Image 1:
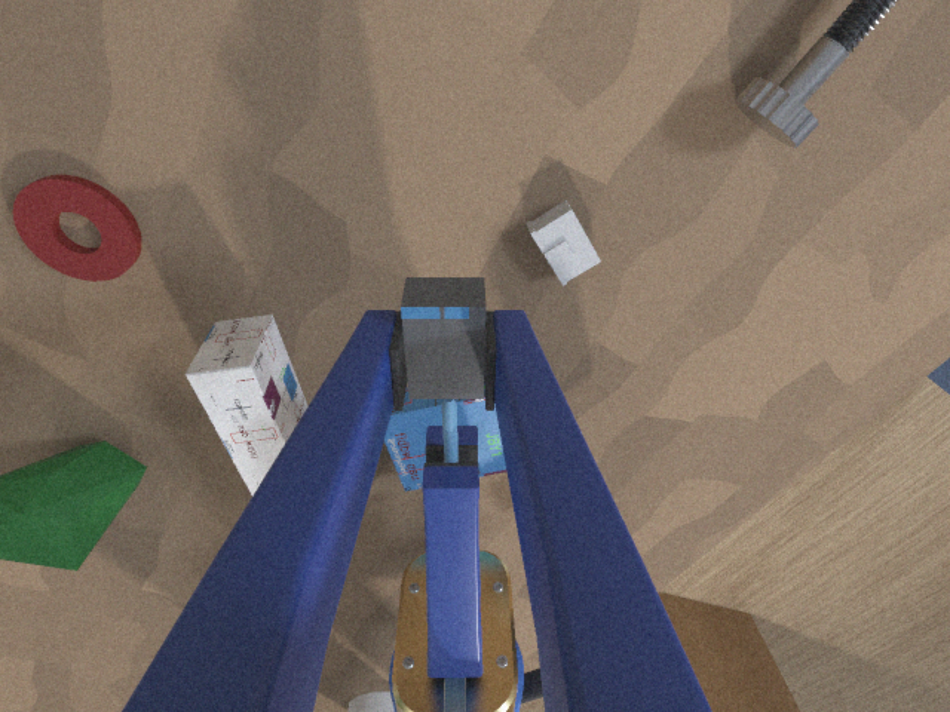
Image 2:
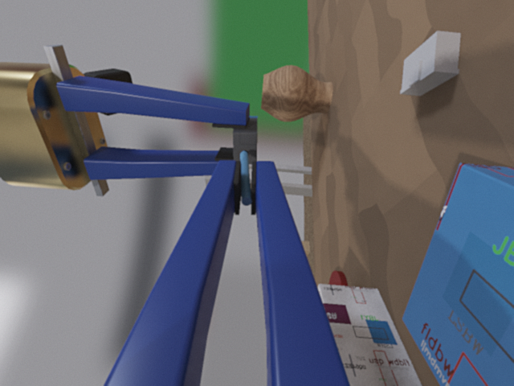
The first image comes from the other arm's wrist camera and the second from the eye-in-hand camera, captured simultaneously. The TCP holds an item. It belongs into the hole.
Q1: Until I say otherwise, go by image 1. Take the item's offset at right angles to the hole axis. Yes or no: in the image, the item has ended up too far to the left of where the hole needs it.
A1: No
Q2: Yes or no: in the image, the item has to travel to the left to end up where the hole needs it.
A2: Yes
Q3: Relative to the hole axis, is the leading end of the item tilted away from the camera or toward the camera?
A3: Toward
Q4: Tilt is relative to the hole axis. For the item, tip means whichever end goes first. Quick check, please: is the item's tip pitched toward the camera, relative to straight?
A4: Yes
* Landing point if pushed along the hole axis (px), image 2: x=244, y=148
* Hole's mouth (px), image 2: x=245, y=154
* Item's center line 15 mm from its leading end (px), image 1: x=450, y=431
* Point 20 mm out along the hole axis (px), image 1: x=438, y=432
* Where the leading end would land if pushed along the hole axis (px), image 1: x=448, y=383
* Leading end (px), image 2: x=244, y=152
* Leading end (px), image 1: x=448, y=398
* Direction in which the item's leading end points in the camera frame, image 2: [-0.06, -0.55, 0.84]
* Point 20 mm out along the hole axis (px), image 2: x=243, y=170
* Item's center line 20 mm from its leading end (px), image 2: x=244, y=169
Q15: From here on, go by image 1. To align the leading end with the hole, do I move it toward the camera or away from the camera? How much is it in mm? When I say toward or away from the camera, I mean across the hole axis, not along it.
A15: 1 mm away
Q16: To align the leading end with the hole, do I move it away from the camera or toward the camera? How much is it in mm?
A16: 1 mm away
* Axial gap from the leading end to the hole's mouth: 6 mm
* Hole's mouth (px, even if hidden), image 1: x=435, y=383
